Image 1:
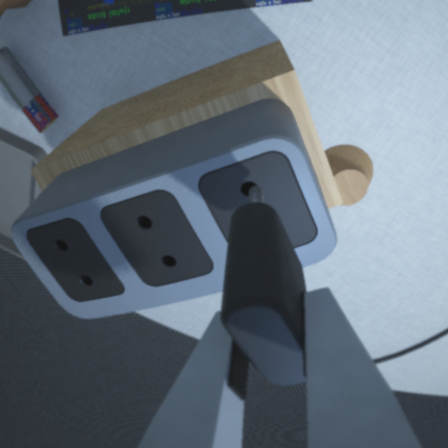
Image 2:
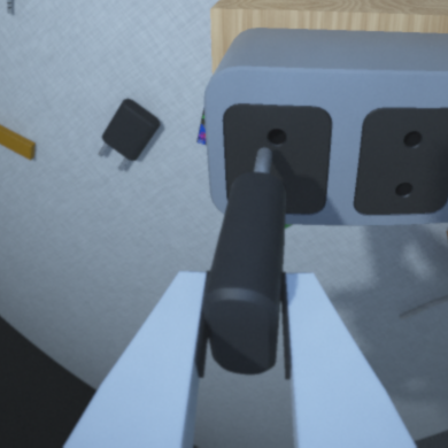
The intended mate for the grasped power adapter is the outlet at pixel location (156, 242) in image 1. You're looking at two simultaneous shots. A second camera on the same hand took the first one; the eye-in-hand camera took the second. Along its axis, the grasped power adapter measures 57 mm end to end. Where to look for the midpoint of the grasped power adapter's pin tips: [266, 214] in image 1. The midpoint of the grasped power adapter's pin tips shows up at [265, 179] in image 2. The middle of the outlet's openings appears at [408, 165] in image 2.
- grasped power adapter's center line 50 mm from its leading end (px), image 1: [272, 326]
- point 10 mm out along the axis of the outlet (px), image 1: [150, 259]
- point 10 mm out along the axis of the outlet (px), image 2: [415, 183]
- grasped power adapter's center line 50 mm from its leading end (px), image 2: [245, 314]
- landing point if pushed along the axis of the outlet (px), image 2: [266, 168]
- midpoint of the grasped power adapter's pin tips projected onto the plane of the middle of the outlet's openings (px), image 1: [266, 204]
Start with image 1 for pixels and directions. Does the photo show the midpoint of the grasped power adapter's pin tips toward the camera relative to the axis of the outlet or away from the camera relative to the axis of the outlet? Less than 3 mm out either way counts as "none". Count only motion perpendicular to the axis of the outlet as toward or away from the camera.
toward
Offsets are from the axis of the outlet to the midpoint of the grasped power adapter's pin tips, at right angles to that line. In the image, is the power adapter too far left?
No
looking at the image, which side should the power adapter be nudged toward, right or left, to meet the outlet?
left
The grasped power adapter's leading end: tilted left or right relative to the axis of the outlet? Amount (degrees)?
right, 1.0°
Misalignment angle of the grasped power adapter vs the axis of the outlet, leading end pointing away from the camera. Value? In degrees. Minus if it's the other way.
1.0
